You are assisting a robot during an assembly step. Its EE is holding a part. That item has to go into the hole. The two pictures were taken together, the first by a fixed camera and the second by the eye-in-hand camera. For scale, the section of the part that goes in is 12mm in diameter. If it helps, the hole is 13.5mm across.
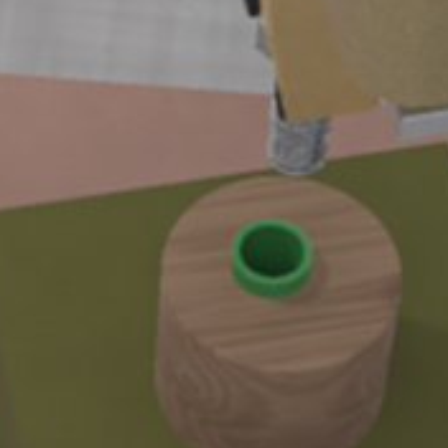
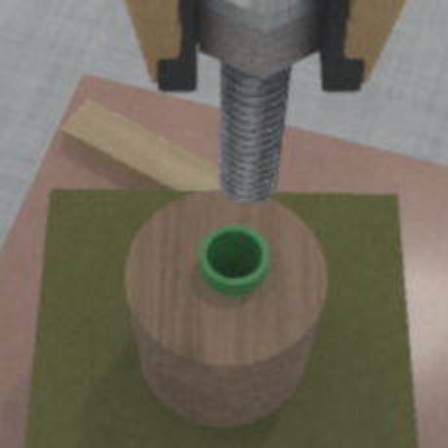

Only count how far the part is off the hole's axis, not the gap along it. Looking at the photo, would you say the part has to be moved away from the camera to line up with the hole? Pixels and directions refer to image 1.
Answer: No

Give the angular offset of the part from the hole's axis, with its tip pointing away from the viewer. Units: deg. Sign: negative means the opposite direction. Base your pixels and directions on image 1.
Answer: 0.1

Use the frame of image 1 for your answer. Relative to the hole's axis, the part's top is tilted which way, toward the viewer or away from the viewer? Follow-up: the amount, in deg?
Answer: 0.1 degrees toward
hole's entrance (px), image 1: [271, 251]
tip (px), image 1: [296, 153]
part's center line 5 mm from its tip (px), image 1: [298, 138]
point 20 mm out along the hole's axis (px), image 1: [278, 193]
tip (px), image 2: [248, 181]
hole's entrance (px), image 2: [234, 254]
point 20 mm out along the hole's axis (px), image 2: [237, 200]
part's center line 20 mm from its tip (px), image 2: [253, 104]
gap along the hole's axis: 30.4 mm
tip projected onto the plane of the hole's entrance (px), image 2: [241, 266]
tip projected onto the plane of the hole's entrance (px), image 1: [286, 242]
